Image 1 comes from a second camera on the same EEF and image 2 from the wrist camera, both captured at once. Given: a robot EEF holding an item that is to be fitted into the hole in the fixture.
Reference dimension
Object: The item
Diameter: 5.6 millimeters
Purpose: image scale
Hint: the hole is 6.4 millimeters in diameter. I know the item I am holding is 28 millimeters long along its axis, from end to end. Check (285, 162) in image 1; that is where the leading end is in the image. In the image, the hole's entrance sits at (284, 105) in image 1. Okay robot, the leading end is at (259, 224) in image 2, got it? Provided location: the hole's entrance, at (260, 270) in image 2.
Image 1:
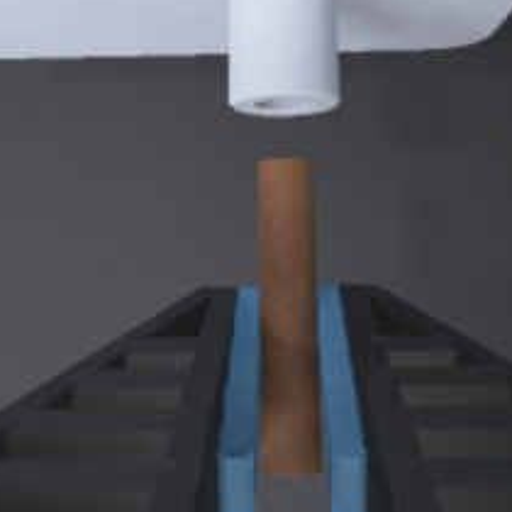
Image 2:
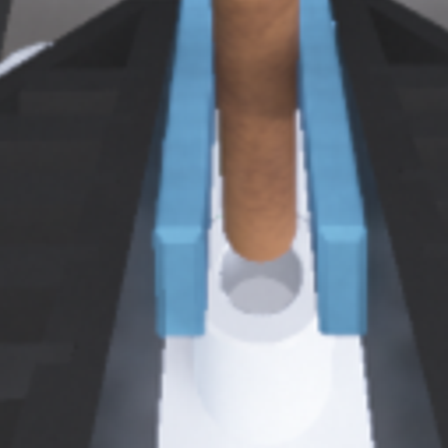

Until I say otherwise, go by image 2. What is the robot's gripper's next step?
It's lined up and straight, so guide it straight in.
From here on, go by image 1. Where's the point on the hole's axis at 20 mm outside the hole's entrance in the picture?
(289, 308)
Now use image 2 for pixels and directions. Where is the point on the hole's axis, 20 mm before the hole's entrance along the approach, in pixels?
(256, 110)
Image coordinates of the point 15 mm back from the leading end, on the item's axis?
(257, 99)
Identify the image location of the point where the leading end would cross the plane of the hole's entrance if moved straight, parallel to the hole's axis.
(260, 267)
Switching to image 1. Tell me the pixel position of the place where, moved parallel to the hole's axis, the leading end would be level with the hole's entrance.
(284, 106)
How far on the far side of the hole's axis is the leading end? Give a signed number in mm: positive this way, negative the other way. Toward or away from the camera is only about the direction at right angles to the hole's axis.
+0.3
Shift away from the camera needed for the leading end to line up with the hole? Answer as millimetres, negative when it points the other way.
-0.3
